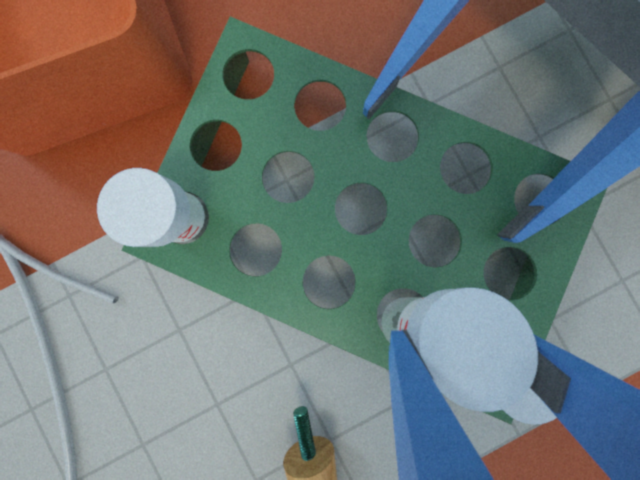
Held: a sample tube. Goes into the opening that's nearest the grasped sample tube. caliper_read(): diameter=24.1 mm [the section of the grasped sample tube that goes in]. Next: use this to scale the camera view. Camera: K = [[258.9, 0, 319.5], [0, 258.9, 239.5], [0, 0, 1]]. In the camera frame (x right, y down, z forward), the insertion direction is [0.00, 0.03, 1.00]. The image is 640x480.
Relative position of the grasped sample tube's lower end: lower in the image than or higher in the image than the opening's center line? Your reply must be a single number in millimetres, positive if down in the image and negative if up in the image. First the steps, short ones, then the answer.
Leading end at [407, 323], opening at [403, 315]
Gap along the axis ≈ 4.9 mm
Pushed straight in, it lands at [403, 320]
Its miss has a component of 5.5 px down in the image
Scale that way ≈ 2.09 px/mm
Offset = 5.5 / 2.09 = 2.6 mm
=> 2.6

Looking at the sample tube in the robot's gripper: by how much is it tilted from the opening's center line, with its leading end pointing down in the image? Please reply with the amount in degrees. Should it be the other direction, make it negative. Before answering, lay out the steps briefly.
Leading end at [407, 323]
50 mm back along its center line: [463, 342]
If it were straight, that would be at [468, 377]
The difference has a component of 33.7 px up in the image
At about 3.72 px/mm, that's 33.7 / 3.72 = 9.1 mm
Its rear end leans asin(9.1 / 50) = 10° that way, so its leading end points down in the image
=> 10

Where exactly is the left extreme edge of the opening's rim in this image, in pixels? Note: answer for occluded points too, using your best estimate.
[376, 315]

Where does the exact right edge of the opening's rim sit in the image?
[430, 315]

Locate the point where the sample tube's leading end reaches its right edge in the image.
[430, 323]

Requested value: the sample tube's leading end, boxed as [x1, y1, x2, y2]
[383, 299, 430, 348]

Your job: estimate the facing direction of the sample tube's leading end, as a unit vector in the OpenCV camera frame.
[0.02, 0.22, 0.98]

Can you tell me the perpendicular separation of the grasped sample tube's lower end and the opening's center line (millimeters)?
2.6 mm
